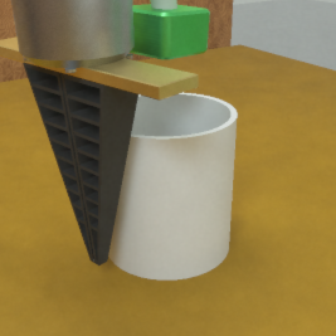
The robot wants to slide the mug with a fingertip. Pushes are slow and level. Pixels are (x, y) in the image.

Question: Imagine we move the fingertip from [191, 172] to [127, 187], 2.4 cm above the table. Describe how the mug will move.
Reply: It slides, and turns counterclockwise by about 30° (seen from above).

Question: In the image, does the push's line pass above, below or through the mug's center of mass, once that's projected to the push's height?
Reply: Above it

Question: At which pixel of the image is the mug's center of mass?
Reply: [162, 189]

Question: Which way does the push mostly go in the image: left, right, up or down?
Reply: left
